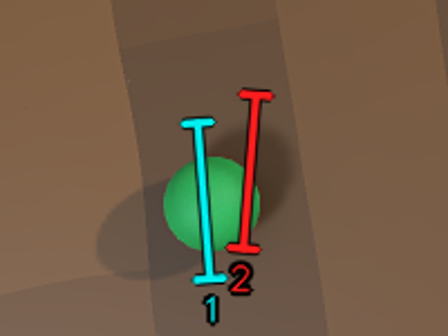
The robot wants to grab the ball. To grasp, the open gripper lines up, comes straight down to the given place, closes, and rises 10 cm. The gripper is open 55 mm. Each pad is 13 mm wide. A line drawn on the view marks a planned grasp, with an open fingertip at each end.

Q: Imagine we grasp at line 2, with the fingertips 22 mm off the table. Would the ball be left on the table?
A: Yes.
